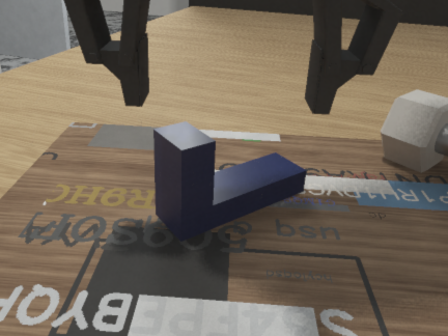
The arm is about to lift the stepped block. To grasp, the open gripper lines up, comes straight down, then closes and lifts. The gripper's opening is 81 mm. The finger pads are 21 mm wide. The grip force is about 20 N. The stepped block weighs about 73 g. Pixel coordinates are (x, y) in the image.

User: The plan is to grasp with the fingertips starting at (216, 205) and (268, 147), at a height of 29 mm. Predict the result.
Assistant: A finger catches its edge, and pushes it aside.
